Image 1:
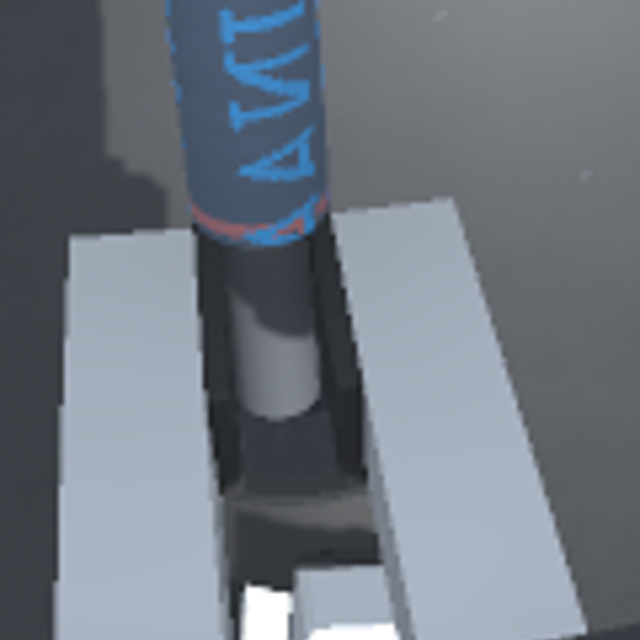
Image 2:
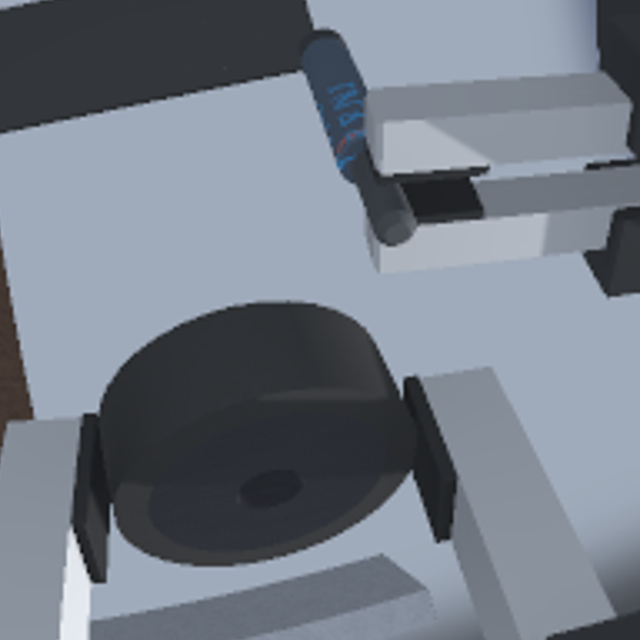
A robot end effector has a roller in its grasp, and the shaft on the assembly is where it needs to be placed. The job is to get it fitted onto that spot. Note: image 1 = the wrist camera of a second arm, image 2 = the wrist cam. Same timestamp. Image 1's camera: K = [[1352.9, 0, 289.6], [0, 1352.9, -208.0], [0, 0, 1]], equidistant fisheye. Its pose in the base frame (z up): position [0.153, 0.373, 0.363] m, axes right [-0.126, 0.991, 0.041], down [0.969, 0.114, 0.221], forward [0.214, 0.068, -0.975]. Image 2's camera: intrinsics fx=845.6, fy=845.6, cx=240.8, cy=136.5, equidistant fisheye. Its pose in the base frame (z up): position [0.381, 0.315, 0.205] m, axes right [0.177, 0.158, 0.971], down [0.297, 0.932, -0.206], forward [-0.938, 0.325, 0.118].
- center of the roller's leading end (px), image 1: [315, 390]
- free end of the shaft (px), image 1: [280, 401]
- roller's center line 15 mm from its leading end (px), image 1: [330, 469]
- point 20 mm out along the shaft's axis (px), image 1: [292, 518]
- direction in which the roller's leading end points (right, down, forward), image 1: [-0.16, -0.97, -0.20]
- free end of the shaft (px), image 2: [397, 234]
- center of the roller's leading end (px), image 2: [242, 401]
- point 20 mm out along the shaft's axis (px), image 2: [425, 302]
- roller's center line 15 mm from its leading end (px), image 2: [266, 476]
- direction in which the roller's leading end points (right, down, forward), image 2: [-0.24, -0.54, 0.81]
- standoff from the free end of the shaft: 31.9 mm
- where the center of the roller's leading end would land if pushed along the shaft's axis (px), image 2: [227, 278]
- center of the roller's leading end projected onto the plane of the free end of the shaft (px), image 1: [301, 213]
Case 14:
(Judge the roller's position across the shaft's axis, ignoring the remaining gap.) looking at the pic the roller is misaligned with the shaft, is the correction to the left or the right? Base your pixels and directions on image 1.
to the left
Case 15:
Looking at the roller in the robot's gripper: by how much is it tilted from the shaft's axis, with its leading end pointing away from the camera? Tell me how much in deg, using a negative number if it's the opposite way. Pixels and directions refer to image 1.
+8
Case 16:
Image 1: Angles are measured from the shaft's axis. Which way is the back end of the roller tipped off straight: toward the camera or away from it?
The back end is tipped toward the camera.
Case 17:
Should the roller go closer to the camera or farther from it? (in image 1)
Closer
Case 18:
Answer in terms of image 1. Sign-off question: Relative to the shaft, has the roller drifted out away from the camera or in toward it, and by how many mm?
Out away from the camera, 33.1 mm
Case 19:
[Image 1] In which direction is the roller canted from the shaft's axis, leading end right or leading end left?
left
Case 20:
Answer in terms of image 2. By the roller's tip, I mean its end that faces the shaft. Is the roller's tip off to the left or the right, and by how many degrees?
The left, 7°
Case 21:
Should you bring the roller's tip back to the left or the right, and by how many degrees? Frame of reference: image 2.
The right, 7°
